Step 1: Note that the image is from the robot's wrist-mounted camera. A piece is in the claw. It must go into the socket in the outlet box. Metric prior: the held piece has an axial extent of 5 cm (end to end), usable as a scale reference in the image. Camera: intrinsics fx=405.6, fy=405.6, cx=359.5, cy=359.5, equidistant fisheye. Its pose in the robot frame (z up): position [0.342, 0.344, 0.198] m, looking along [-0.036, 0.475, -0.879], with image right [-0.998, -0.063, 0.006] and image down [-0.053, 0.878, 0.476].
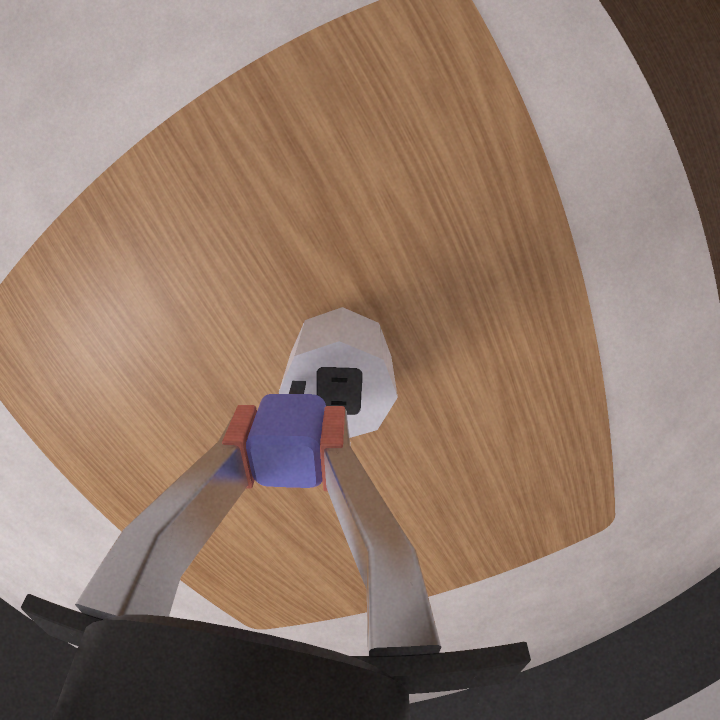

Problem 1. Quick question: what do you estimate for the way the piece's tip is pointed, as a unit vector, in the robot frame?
[-0.01, 0.01, -1.00]
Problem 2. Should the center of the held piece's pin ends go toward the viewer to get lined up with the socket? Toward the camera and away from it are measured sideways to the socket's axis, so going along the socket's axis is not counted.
Yes
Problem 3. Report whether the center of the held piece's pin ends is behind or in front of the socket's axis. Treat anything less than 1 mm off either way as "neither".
Behind
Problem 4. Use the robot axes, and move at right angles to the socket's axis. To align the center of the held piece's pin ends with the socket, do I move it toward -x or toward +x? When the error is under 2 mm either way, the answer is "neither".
-x
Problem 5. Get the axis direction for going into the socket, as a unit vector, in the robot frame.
[0.00, 0.00, -1.00]
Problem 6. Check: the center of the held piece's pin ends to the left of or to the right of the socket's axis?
Left
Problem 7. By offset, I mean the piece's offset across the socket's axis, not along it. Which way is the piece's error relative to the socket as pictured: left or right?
Left
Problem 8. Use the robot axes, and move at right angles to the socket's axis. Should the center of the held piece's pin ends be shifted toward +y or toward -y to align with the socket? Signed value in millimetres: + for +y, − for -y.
-2
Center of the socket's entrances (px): (339, 391)
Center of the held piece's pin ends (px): (300, 393)
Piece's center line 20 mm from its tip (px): (294, 418)
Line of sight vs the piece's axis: 34°
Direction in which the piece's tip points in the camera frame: [0.00, -0.47, 0.88]
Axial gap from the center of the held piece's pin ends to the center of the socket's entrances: 0 mm
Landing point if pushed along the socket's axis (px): (300, 393)
